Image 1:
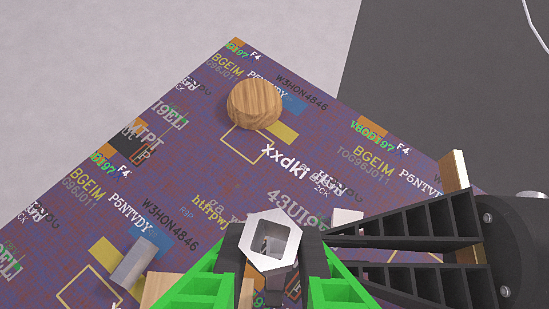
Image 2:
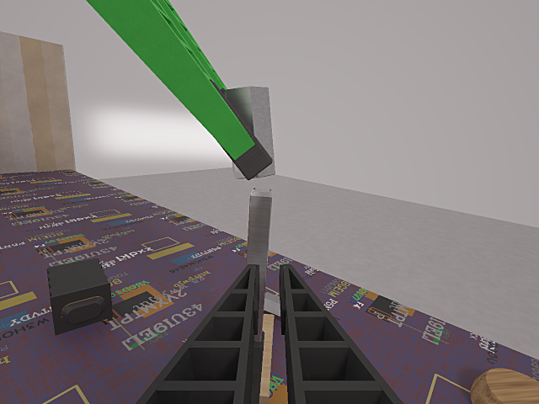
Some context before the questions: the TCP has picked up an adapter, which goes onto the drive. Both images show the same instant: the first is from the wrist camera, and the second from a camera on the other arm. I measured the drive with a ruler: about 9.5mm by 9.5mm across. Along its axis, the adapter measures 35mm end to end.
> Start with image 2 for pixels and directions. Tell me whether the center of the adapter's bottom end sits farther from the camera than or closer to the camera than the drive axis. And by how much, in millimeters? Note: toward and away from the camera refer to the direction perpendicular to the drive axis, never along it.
Farther, 1.9 mm

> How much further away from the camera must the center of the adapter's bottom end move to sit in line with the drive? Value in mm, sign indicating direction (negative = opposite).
-1.9

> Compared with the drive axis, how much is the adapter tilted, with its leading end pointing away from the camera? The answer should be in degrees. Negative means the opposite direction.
-3

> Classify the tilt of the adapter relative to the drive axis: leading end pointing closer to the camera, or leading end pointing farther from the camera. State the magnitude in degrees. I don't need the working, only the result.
Closer, 3°

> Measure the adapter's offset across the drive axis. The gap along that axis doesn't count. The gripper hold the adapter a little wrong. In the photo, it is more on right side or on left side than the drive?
Left side

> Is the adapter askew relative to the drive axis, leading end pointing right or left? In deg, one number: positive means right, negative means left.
9

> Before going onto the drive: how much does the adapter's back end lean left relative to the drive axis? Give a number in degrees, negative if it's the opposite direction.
9

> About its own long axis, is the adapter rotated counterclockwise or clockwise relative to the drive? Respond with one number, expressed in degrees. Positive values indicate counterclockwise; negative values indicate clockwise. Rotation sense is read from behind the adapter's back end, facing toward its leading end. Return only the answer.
-15
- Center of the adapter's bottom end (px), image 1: [273, 251]
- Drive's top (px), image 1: [278, 245]
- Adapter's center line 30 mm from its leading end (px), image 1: [271, 241]
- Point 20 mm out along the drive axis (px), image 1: [279, 230]
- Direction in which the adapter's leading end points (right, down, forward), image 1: [0.04, 0.34, 0.94]
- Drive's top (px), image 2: [262, 190]
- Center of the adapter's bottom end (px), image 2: [254, 175]
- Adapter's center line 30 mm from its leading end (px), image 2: [247, 103]
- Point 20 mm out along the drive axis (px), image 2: [265, 143]
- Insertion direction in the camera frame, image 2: [-0.07, 0.96, 0.26]
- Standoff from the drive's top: 6.0 mm
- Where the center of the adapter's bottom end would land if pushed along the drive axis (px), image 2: [253, 188]
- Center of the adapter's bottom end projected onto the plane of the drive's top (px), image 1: [273, 255]
